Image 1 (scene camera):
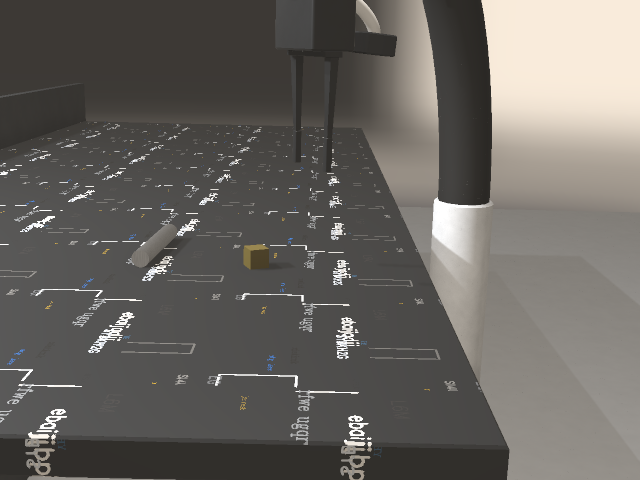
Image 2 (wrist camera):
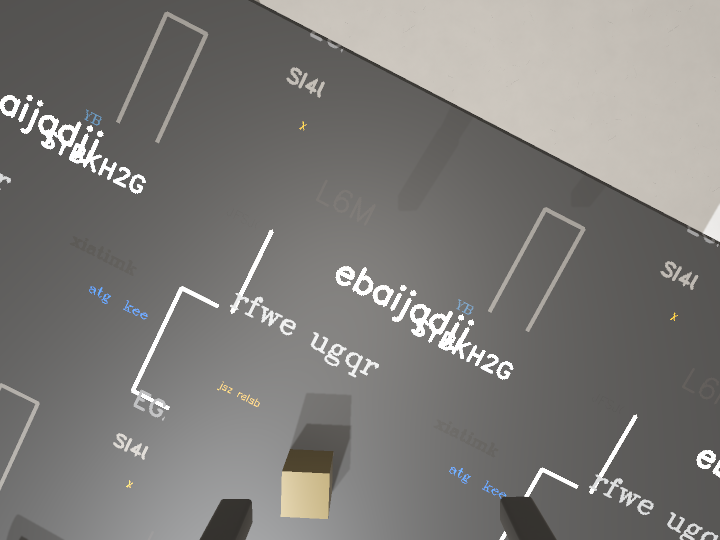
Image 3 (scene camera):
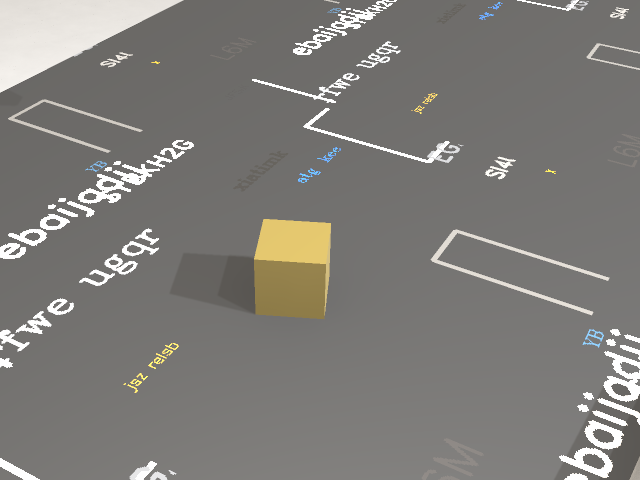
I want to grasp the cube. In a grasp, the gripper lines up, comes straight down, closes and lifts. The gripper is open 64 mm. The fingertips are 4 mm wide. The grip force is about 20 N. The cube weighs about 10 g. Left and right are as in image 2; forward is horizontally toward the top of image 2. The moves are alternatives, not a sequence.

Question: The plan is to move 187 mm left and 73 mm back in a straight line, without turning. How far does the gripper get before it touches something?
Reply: All the way

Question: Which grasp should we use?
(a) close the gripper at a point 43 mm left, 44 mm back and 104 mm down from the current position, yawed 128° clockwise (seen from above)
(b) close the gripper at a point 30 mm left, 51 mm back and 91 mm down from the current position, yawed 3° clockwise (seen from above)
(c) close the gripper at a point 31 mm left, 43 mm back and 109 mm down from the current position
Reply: (c)

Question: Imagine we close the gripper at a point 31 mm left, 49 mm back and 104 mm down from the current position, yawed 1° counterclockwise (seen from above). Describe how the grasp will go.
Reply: It's held firmly, and lifts cleanly.

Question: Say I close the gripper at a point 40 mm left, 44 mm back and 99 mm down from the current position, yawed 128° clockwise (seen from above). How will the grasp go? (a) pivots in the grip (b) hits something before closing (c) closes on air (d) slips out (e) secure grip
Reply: d

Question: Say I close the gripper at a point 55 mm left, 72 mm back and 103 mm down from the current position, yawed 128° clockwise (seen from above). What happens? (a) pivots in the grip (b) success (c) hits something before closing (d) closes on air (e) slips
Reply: c

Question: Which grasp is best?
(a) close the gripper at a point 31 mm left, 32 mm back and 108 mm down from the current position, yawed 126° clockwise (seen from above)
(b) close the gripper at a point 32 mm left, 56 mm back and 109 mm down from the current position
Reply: (b)

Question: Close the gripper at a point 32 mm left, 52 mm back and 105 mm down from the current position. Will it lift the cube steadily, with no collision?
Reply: Yes.

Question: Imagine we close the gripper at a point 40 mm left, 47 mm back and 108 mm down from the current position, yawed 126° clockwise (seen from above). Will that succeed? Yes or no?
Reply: No

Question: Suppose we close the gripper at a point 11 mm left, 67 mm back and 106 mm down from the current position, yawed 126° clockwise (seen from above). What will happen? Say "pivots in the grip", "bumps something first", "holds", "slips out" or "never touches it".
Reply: never touches it

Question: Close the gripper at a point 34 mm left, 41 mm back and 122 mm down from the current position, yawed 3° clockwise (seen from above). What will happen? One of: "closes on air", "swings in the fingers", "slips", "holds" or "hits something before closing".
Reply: hits something before closing
